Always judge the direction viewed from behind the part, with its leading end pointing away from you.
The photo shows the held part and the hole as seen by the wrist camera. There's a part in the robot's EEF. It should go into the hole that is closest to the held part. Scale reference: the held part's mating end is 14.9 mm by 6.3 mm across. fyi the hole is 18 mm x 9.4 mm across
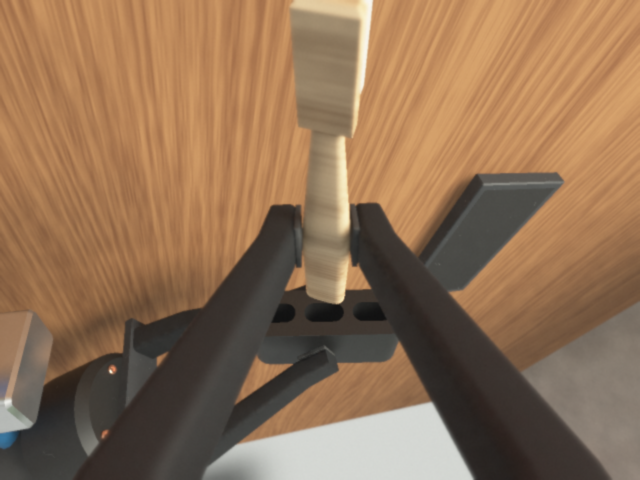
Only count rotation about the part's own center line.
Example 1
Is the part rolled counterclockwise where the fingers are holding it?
no
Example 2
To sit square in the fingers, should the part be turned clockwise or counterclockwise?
counterclockwise
